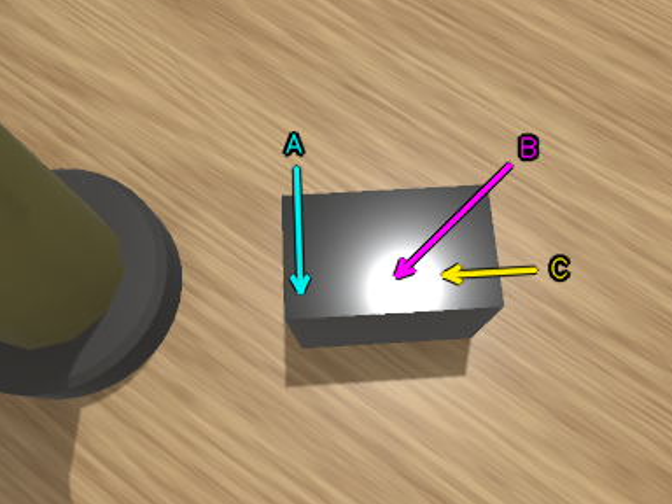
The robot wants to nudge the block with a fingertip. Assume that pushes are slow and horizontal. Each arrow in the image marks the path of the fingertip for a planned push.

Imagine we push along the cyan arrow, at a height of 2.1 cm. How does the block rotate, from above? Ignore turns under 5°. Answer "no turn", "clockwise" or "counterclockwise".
counterclockwise

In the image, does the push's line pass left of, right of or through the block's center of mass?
Left of it

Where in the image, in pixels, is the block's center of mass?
(385, 274)

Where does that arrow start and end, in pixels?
From (296, 168) to (300, 291)
